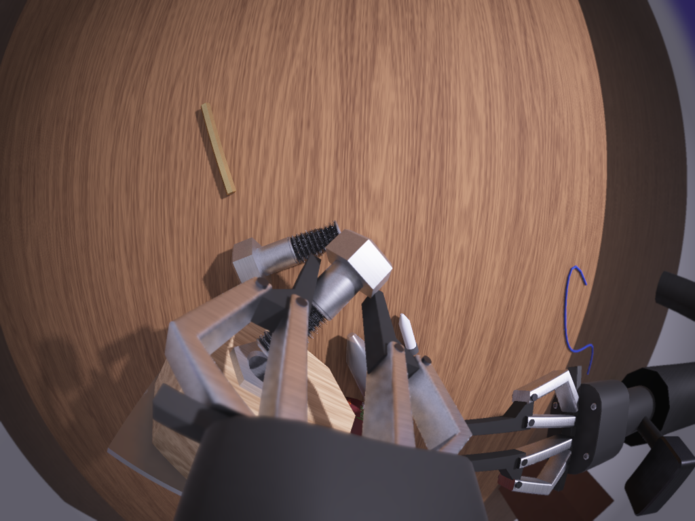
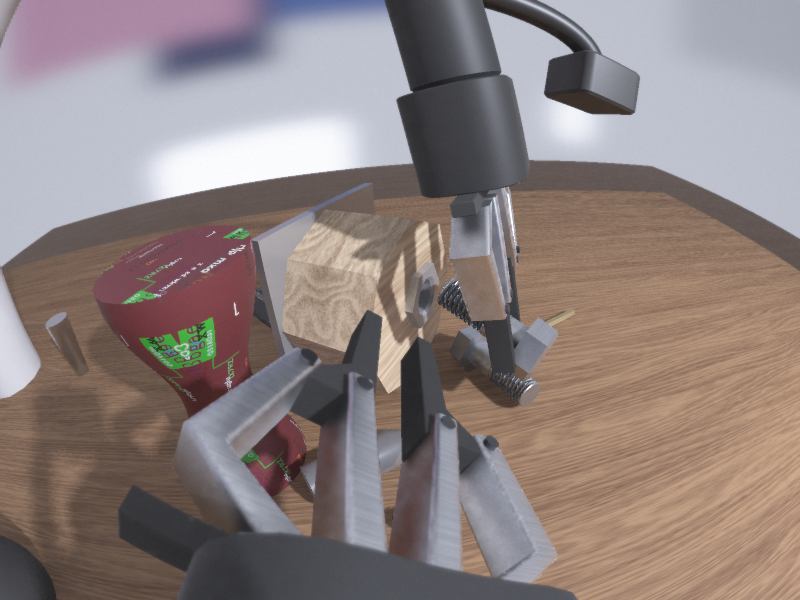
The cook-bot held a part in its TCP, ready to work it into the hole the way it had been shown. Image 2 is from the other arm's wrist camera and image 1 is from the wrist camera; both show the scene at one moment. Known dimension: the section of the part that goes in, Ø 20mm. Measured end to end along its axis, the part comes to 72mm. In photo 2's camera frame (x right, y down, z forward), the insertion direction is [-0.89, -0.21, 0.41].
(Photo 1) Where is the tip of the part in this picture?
(269, 353)
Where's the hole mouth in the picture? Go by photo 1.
(268, 368)
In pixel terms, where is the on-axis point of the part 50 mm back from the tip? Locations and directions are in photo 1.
(340, 282)
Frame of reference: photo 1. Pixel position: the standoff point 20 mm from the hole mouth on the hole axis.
(289, 342)
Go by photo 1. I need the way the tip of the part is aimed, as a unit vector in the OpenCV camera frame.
[-0.68, 0.68, -0.26]
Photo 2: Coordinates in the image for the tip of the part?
(446, 290)
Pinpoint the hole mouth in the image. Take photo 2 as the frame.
(427, 296)
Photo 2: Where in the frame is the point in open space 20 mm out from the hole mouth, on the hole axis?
(457, 302)
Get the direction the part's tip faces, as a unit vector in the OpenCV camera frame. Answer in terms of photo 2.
[-0.75, -0.56, 0.36]
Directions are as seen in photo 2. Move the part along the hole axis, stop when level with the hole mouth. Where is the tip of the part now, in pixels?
(430, 287)
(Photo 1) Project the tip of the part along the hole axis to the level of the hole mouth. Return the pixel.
(258, 367)
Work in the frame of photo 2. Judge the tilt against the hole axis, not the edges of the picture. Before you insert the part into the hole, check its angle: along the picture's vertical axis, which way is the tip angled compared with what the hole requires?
Up
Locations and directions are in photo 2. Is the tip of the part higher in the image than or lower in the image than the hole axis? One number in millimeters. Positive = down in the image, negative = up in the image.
-6.0
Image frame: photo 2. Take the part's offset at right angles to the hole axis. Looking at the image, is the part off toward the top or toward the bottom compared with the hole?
It's off toward the top of the image.
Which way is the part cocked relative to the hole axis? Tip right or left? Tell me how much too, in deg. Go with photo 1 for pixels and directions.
Left, 6°
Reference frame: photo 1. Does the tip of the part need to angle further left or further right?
Further right
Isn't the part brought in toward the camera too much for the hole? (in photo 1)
Yes
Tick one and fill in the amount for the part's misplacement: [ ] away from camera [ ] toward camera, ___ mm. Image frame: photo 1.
Toward camera, 5.0 mm
